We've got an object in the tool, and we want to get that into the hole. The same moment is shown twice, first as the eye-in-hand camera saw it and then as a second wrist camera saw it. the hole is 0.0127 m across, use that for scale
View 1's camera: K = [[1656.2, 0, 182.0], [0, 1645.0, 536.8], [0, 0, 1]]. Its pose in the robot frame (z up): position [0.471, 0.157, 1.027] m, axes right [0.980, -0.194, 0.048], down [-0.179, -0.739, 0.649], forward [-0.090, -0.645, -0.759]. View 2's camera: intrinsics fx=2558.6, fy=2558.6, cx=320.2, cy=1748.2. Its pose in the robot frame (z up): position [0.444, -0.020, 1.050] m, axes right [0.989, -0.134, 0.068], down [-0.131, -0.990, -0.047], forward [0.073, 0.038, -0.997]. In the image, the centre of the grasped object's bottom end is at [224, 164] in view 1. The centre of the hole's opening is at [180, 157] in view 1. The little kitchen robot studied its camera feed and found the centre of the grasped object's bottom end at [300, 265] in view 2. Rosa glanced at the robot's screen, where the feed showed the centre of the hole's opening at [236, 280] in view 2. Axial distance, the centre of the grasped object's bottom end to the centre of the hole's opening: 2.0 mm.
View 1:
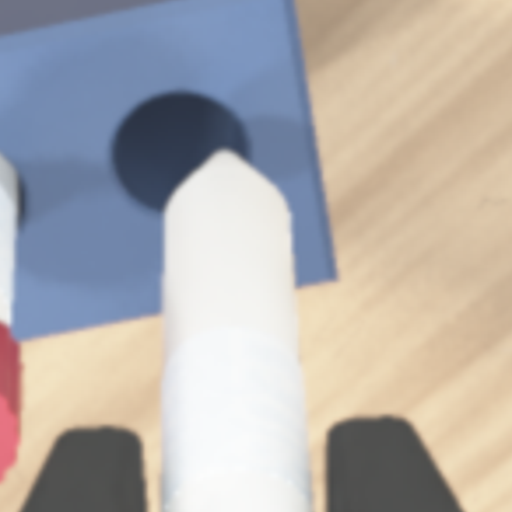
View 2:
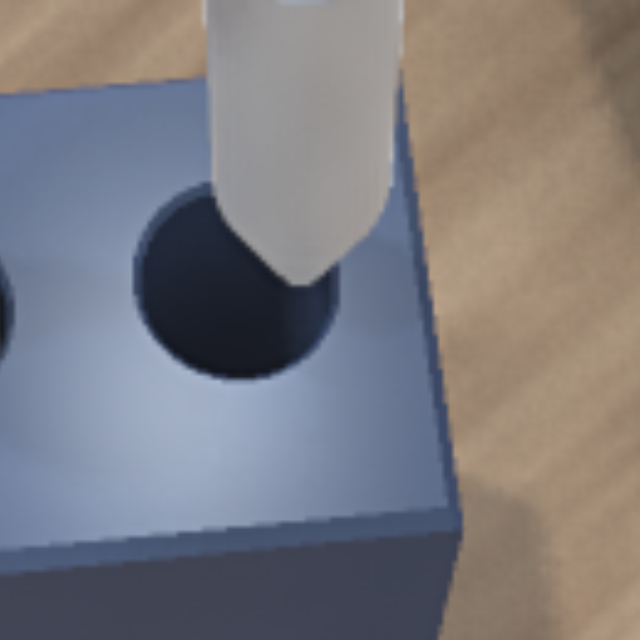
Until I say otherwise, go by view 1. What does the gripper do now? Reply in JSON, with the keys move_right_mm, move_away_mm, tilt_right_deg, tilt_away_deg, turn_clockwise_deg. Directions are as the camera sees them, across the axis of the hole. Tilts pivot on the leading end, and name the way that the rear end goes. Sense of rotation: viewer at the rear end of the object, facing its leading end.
{"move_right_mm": -4.1, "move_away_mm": -0.3, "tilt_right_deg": 3, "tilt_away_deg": -3, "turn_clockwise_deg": 0}
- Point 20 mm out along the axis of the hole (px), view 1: [191, 268]
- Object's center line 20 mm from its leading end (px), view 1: [229, 288]
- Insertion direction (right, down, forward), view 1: [-0.05, -0.65, 0.76]
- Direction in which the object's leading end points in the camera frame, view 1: [0.00, -0.69, 0.72]
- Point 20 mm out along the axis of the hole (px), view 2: [248, 67]
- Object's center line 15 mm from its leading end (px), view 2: [302, 119]
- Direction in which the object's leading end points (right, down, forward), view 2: [-0.02, 0.00, 1.00]
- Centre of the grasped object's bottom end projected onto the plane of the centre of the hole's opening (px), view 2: [298, 284]
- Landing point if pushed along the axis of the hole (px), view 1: [223, 154]

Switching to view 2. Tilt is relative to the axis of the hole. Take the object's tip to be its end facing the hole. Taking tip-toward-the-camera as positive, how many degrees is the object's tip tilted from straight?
-3 degrees

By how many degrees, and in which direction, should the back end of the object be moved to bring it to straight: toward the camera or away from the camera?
3°, away from the camera
